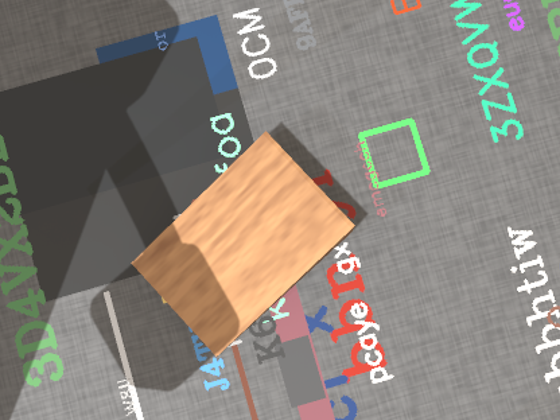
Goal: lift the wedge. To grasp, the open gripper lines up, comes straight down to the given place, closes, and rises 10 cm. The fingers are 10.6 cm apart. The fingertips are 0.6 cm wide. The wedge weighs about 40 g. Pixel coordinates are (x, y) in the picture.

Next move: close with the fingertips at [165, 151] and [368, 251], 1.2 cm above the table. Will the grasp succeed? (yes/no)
yes
